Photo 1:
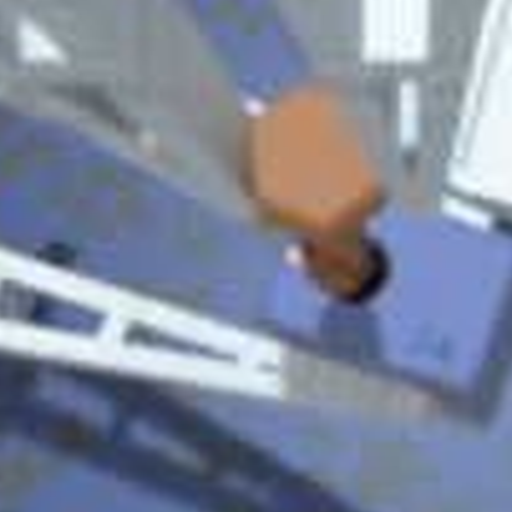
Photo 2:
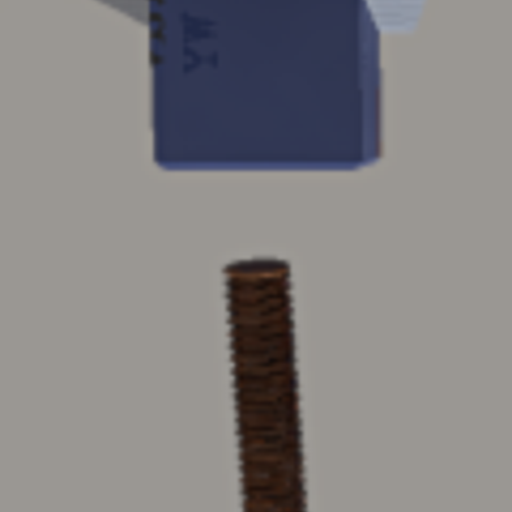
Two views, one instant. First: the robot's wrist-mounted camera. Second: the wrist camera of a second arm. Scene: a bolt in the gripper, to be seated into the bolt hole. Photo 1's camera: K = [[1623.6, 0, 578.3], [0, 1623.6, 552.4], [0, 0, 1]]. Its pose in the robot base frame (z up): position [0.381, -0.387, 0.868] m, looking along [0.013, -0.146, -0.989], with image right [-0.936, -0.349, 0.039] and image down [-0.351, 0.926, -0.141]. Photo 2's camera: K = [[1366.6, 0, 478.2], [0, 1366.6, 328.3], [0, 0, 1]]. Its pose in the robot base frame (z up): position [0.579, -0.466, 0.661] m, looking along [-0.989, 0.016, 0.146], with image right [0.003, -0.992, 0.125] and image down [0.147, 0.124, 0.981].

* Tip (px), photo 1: (335, 264)
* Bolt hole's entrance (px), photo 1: (354, 267)
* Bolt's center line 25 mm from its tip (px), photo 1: (327, 220)
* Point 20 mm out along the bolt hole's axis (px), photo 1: (330, 234)
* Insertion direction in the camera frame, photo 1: [0.01, 0.02, 1.00]
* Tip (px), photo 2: (256, 265)
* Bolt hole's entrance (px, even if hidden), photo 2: (271, 167)
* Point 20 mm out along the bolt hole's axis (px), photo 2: (275, 344)
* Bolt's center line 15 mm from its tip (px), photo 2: (266, 391)
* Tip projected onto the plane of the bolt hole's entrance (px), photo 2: (254, 167)
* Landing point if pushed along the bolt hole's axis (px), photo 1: (348, 281)

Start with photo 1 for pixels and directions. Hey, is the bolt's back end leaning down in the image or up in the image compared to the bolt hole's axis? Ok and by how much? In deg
Down, 1°

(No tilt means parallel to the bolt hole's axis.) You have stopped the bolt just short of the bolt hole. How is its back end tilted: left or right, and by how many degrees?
Right, 7°

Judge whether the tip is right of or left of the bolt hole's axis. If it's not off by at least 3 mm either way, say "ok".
ok

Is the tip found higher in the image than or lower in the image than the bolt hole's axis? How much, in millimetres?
Lower, 1.8 mm

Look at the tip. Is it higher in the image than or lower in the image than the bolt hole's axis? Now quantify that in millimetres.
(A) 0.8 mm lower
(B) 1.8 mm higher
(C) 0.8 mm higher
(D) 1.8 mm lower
D

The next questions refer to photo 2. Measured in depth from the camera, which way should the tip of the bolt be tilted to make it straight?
Away from the camera

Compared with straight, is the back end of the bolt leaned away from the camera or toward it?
Away from the camera
